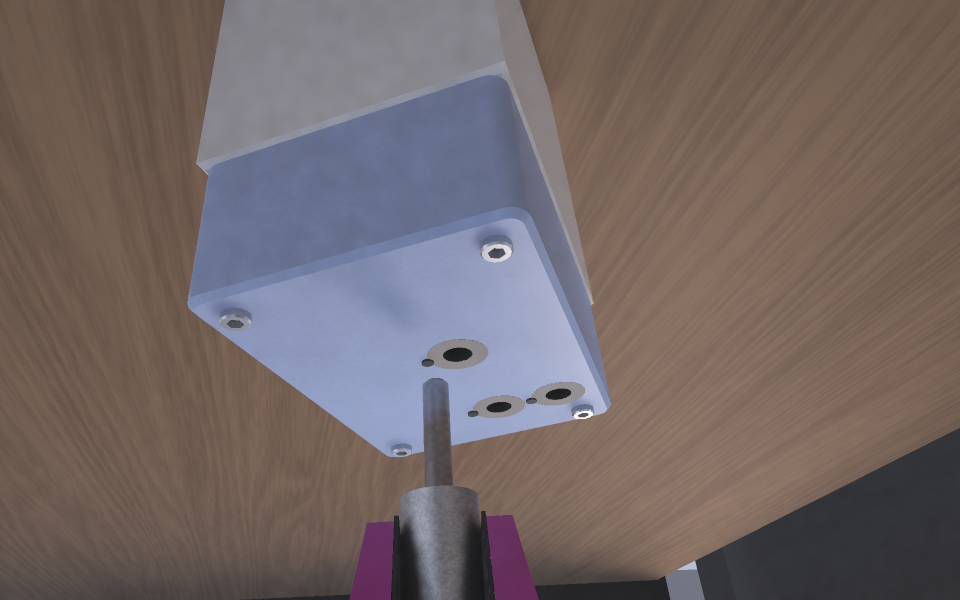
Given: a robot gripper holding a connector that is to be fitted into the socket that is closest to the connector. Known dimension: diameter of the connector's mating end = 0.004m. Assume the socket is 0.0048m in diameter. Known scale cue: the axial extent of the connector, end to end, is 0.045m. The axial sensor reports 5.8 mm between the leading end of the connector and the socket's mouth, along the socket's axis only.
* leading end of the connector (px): (435, 381)
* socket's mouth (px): (457, 354)
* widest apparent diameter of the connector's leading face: 18 px
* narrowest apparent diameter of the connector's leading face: 8 px
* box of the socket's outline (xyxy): [442, 347, 472, 361]
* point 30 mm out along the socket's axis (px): (473, 545)
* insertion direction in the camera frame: [-0.09, -0.84, 0.54]
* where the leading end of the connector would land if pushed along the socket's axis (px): (433, 348)
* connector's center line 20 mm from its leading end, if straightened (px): (443, 512)
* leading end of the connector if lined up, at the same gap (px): (460, 387)
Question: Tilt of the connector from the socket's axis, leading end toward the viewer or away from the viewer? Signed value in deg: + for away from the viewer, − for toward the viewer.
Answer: 0
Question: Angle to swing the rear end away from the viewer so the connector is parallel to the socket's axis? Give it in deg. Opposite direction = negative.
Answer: 0
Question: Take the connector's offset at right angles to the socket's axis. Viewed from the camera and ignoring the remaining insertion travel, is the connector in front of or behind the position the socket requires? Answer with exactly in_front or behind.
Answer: in_front
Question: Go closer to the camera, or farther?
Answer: Farther.
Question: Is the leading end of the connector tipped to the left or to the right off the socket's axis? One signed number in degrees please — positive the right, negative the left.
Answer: 1
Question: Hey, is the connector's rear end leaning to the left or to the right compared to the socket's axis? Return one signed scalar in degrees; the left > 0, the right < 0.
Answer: 1
